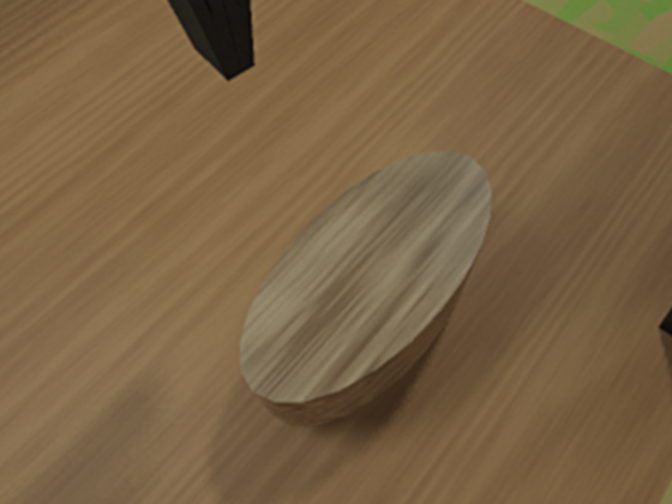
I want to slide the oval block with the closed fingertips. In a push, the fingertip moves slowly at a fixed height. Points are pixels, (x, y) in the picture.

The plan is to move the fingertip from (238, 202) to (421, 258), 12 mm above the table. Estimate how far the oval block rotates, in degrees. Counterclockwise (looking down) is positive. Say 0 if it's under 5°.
-37
